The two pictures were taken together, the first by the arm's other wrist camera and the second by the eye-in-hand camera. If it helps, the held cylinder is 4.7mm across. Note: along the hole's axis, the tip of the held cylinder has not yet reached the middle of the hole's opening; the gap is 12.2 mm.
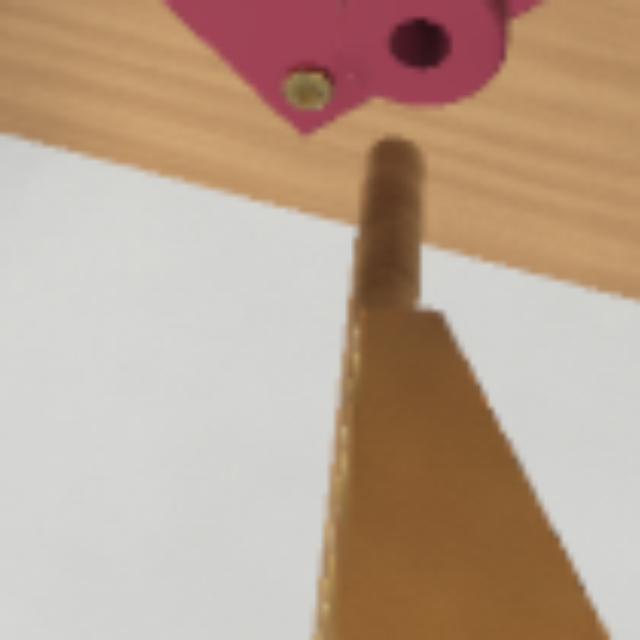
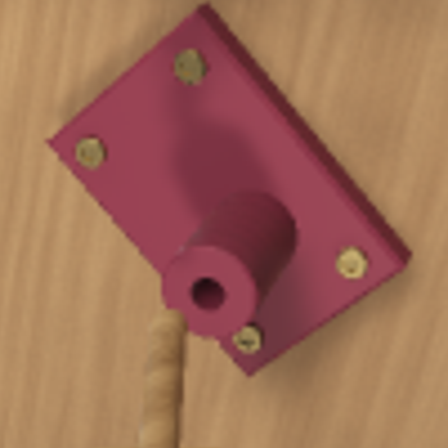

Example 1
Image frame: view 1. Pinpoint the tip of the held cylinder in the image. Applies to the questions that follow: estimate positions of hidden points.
(394,162)

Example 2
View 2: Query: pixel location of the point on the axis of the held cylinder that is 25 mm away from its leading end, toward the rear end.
(160,421)

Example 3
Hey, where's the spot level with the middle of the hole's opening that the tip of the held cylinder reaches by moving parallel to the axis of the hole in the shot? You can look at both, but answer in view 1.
(406,57)

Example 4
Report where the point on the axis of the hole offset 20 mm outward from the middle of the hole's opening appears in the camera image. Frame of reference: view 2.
(161,357)

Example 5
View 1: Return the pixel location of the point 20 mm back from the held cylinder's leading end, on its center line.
(383,298)

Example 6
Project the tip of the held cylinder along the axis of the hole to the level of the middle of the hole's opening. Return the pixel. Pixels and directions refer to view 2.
(197,286)

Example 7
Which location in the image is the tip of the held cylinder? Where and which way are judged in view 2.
(169,323)

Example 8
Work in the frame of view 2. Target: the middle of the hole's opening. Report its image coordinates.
(208,294)

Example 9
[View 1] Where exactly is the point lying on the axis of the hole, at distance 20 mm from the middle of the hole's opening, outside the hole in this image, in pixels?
(400,222)

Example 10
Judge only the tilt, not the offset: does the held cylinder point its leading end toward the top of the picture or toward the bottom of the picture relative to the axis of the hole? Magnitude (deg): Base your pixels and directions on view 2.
up, 1°

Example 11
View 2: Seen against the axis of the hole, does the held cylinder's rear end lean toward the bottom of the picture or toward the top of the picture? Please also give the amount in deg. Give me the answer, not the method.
down, 1°

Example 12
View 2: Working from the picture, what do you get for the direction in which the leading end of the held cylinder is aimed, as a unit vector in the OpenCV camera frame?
[0.01, -0.49, 0.87]

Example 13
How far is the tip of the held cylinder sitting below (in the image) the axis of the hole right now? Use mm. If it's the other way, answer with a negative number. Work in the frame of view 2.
-1.0

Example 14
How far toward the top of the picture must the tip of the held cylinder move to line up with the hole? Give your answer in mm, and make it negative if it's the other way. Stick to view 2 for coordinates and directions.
-1.0

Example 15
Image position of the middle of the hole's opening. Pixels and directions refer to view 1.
(420,44)

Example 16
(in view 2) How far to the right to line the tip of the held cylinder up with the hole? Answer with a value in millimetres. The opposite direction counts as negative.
1.5

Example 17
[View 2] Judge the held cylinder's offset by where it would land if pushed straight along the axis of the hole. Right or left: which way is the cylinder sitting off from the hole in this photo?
left

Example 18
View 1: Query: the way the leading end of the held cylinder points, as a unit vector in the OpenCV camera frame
[0.07, -0.53, 0.85]

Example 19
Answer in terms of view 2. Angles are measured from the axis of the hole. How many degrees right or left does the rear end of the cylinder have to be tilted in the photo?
16° left.

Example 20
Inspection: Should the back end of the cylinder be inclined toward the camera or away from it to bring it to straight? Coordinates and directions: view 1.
The back end should be inclined 16° away from the camera.

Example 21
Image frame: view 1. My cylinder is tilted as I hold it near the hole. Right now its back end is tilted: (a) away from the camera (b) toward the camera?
b

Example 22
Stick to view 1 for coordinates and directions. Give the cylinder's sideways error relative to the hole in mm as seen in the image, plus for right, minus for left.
-0.9 mm

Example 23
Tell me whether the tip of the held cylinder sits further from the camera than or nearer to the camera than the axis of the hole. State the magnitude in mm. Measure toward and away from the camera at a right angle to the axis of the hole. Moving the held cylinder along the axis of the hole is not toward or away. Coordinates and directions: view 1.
further, 1.5 mm

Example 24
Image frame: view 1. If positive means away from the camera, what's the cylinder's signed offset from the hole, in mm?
+1.5 mm
